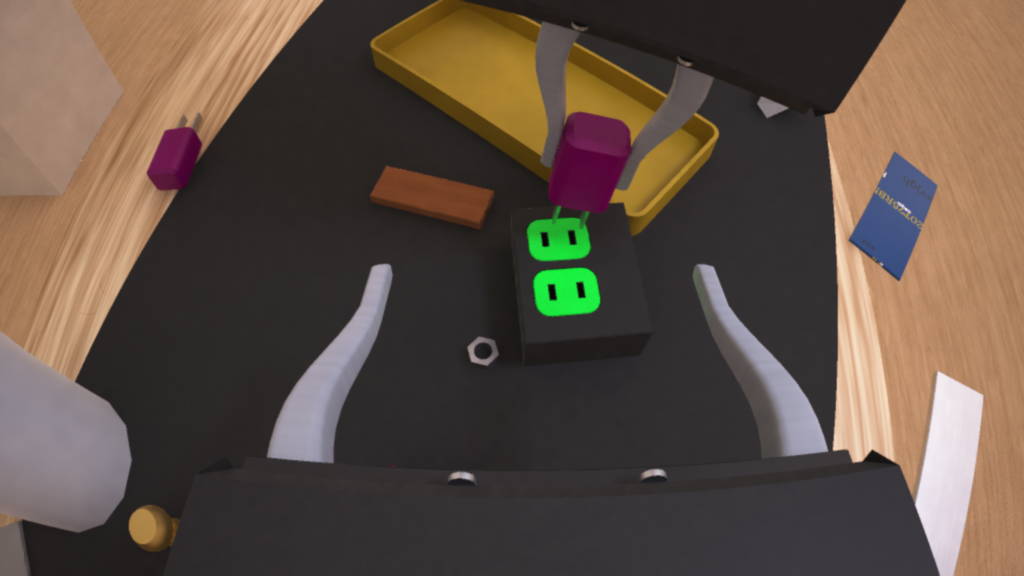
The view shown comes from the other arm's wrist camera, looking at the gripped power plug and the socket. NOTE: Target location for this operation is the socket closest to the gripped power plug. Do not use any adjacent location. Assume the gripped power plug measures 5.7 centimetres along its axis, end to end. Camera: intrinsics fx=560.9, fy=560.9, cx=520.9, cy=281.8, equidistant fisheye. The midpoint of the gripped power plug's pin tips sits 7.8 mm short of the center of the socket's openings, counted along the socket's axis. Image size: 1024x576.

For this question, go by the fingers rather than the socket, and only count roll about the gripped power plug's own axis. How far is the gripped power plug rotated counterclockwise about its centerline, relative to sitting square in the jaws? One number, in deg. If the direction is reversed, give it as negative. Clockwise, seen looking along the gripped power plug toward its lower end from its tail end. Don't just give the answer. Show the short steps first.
Across its lower end, its midline runs from (552, 219) to (582, 224)
Square in the fingers, that would run from (552, 217) to (582, 226)
So it's rolled about 10° counterclockwise
Final answer: 10
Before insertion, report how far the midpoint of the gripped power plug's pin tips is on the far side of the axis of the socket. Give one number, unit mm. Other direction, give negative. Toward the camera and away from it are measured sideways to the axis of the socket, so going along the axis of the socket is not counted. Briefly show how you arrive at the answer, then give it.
Lower end at (567, 221), socket at (558, 238)
Gap along the axis ≈ 7.8 mm
Pushed straight in, it lands at (566, 231)
Its miss has a component of 8.0 px farther from the camera
Scale that way ≈ 1.79 px/mm
Offset = 8.0 / 1.79 = 4.5 mm
Final answer: 4.5
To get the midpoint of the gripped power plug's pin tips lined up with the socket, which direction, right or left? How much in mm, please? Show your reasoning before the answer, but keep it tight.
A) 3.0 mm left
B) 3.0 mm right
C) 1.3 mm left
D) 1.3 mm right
Lower end at (567, 221), socket at (558, 238)
Gap along the axis ≈ 7.8 mm
Pushed straight in, it lands at (566, 231)
Its miss has a component of 6.5 px right
Scale that way ≈ 2.16 px/mm
Offset = 6.5 / 2.16 = 3.0 mm
Final answer: A
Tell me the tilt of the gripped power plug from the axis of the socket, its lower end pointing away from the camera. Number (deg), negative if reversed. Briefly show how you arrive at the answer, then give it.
If it were straight, the gripped power plug would be seen about 35° from end-on
It's seen about 41° from end-on
Its tail end leans 41 - 35 = 6° farther from the camera, so its lower end points closer to the camera
Final answer: -6
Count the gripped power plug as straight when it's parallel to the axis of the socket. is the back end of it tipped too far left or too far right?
right
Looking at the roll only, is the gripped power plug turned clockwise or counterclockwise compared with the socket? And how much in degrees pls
Clockwise, 11 degrees
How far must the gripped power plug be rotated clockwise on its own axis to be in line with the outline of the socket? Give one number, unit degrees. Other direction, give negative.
-11
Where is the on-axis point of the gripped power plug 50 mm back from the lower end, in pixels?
(595, 142)
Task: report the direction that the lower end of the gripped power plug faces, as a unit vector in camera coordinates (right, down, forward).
[-0.16, 0.53, 0.83]
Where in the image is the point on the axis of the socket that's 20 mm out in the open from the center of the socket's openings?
(561, 213)
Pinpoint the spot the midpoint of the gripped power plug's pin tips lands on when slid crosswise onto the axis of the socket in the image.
(559, 229)
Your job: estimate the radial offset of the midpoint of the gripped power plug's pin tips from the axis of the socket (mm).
5.4 mm
